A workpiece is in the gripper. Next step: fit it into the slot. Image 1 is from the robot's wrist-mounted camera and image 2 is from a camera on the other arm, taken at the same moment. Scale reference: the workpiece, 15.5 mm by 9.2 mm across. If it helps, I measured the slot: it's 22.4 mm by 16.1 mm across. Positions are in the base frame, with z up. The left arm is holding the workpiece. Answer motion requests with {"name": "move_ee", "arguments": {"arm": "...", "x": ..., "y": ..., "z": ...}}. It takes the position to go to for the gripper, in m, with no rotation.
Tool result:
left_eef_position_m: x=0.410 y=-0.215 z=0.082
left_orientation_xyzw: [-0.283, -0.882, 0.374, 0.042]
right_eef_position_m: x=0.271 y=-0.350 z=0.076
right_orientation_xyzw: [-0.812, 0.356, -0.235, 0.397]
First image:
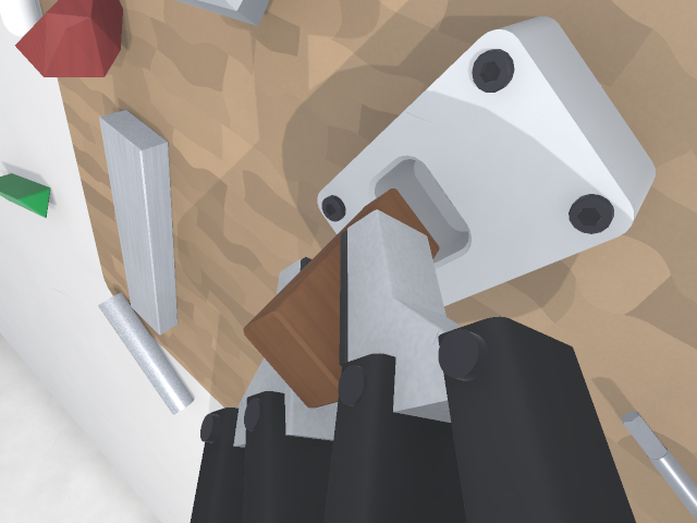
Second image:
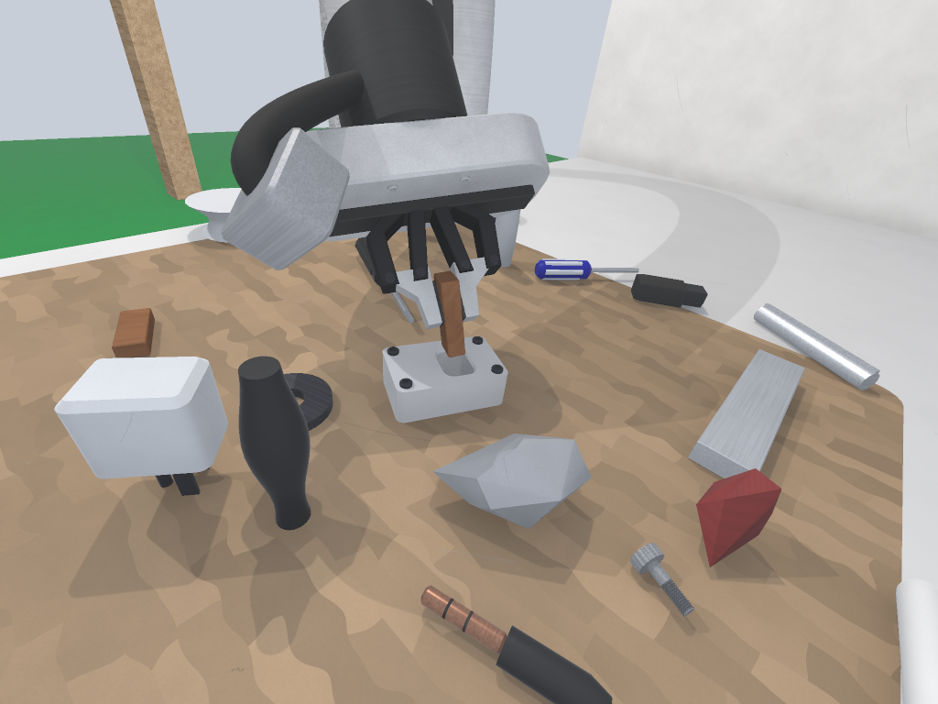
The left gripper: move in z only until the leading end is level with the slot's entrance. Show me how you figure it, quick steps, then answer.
Now at x=0.410 y=-0.215 z=0.082
Move by x=0.000 y=0.000 z=-0.008
x: 0.410 + 0.000 = 0.410
y: -0.215 + 0.000 = -0.215
z: 0.082 - 0.008 = 0.074
So: {"name": "move_ee", "arguments": {"arm": "left", "x": 0.410, "y": -0.215, "z": 0.074}}
